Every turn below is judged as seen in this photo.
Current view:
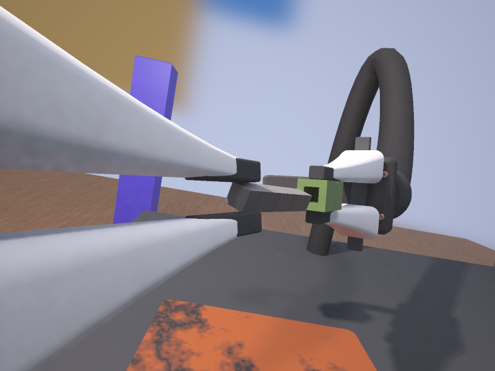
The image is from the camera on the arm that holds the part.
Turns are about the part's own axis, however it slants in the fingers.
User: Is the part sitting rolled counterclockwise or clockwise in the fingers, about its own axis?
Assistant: Clockwise
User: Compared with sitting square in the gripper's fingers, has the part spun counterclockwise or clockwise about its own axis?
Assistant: Clockwise
